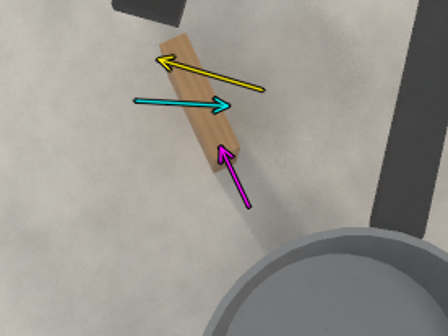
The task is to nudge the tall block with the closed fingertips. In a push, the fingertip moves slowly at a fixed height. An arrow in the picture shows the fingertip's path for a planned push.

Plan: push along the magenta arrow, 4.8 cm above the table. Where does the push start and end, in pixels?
From (248, 206) to (220, 147)

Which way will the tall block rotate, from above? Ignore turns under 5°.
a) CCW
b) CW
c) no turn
c
